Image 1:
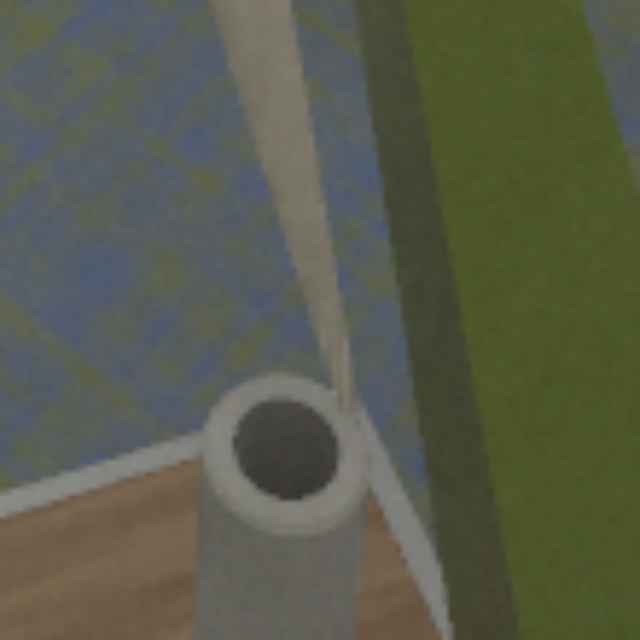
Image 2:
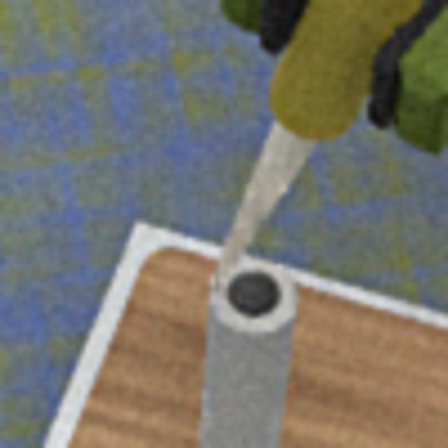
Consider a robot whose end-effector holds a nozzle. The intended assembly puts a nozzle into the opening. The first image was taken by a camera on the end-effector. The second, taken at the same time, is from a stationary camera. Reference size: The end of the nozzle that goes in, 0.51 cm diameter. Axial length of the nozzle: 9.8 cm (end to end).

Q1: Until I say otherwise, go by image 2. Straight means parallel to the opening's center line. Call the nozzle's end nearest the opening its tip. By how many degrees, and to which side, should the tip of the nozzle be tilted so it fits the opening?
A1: 10° to the right
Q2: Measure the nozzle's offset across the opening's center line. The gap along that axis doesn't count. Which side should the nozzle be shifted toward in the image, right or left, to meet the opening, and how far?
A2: Right, 4 mm
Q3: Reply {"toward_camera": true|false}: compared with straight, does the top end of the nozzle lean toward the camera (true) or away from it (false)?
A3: {"toward_camera": true}
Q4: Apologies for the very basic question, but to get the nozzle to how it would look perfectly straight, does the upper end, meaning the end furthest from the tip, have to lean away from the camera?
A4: Yes
